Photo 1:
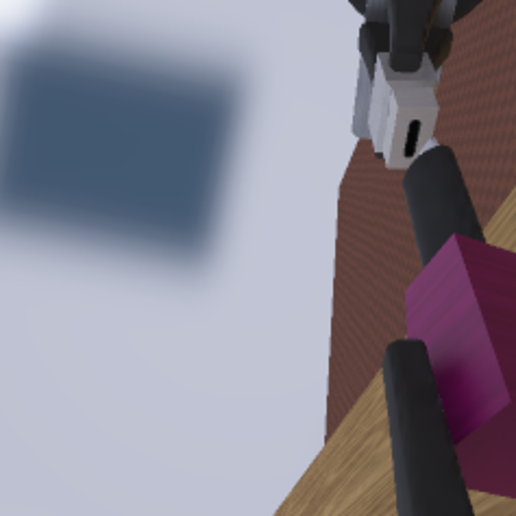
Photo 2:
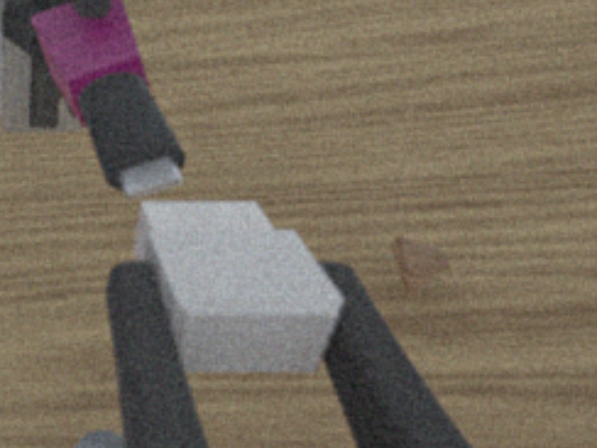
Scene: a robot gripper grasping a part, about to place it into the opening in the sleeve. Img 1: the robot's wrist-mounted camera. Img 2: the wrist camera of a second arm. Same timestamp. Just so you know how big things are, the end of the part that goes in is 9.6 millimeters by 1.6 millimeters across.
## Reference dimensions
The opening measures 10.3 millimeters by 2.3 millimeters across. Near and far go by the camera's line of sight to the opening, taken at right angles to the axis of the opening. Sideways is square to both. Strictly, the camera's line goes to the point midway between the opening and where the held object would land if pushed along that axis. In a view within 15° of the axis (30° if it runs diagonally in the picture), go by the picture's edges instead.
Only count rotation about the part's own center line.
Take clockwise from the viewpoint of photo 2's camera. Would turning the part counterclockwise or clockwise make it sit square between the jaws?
Clockwise
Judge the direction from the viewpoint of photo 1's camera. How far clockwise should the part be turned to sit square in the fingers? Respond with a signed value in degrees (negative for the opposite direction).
-20
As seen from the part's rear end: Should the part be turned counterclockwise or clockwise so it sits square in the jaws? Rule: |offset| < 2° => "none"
Counterclockwise
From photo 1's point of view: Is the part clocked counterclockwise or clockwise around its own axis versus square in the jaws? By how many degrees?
Clockwise, 20°
